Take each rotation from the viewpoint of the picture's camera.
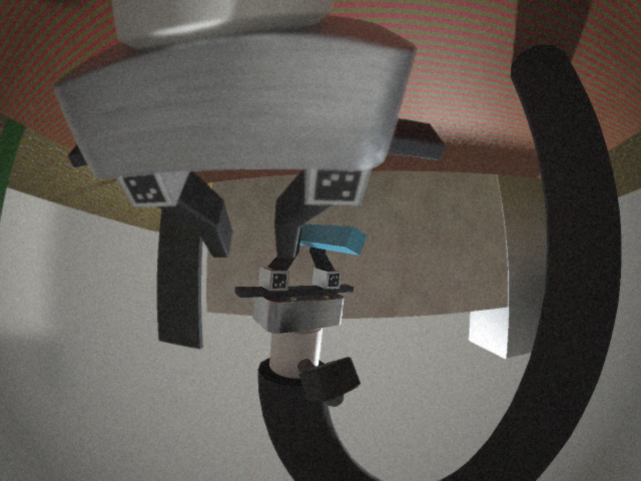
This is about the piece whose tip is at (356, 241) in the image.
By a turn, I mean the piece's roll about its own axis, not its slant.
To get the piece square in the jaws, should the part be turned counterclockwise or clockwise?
counterclockwise
